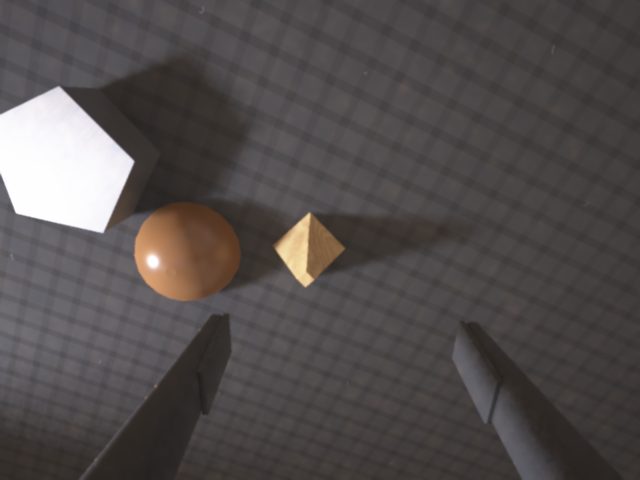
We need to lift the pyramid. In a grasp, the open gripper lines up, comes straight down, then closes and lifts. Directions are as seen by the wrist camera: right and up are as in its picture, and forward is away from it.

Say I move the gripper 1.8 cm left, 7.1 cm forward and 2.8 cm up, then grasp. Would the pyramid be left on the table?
No.

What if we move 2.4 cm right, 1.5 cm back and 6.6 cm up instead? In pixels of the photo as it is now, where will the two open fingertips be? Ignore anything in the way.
(288, 151) and (540, 159)

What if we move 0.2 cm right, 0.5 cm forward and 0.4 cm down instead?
(238, 338) and (454, 345)

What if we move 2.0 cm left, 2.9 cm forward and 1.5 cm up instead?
(202, 284) and (388, 290)

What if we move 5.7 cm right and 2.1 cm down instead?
(377, 385) and (602, 392)
